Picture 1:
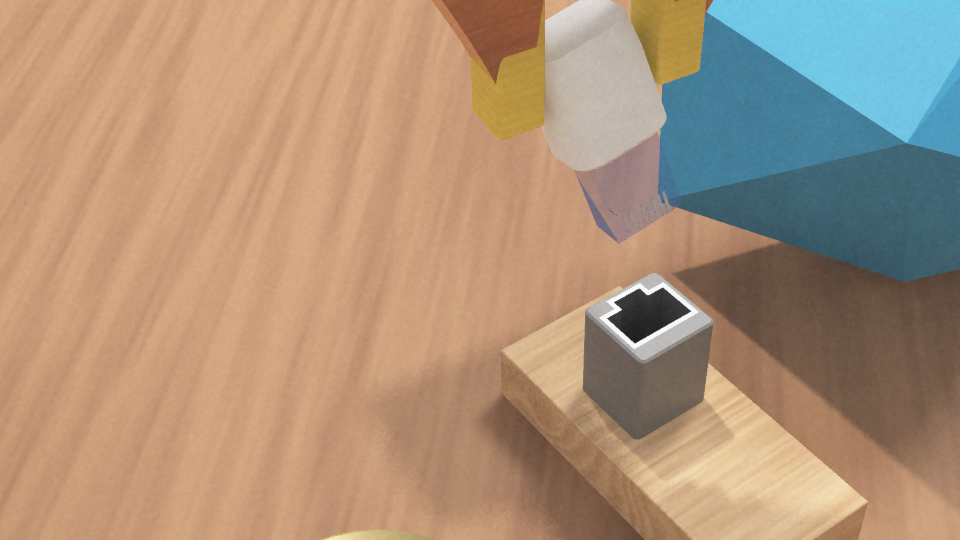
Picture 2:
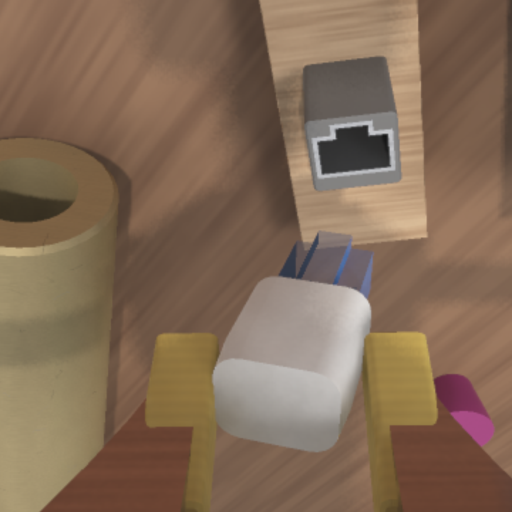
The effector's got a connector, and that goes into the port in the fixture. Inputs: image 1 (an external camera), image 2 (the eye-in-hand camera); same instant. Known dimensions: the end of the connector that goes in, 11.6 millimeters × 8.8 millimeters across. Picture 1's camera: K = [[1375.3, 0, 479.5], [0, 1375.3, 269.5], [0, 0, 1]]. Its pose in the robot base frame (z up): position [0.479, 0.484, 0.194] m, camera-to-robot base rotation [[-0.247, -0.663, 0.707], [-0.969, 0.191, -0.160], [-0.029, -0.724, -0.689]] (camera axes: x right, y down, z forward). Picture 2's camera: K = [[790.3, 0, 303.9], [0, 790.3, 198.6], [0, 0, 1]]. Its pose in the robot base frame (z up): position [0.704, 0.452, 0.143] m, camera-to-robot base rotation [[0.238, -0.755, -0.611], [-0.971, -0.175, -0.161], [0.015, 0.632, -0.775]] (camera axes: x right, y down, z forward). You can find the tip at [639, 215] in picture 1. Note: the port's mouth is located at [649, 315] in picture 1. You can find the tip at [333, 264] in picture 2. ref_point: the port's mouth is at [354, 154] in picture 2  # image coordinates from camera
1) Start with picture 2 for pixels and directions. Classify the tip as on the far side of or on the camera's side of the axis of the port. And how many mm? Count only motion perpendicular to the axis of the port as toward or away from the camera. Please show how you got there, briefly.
Picture 2: tip at [333, 264], port at [354, 154]
Picture 1: tip at [639, 215], port at [649, 315]
Let g be the gap along the axis, d the offset away from picture 2's camera, and s the offset to the right in picture 2
s ≈ -4.8 mm
In picture 2 it looks 16.1 mm out along the axis: 0.59 g + 0.81 d + 0.02 s = 16.1
In picture 1 it looks 14.7 mm out along the axis: 0.7 g - 0.53 d + 0.48 s = 14.7
Solving: g = 25.4 mm, d = 1.5 mm
So: 1.5 mm to the far side

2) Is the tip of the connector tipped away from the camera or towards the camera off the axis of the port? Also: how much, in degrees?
16° away

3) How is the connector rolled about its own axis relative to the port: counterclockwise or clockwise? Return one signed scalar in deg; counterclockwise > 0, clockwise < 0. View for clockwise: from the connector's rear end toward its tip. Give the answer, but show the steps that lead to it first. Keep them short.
Across its tip, its midline runs from [296, 258] to [371, 270]
Matched to the port, that would run from [296, 263] to [371, 265]
So it's rolled about 8° clockwise
So: -8

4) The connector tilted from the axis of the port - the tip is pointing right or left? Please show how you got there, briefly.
Tip at [333, 264]
30 mm back along its center line: [282, 387]
If it were straight, that would be at [344, 436]
The difference has a component of 55.5 px left
At about 8.38 px/mm, that's 55.5 / 8.38 = 6.6 mm
Its rear end leans asin(6.6 / 30) = 13° that way, so its tip points right
So: right
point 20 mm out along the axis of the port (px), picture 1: [656, 224]
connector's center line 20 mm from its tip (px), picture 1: [598, 108]
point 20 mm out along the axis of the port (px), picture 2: [362, 230]
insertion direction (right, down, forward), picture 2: [-0.01, -0.63, 0.77]
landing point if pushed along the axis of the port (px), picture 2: [327, 163]
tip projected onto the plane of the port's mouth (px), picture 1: [631, 332]
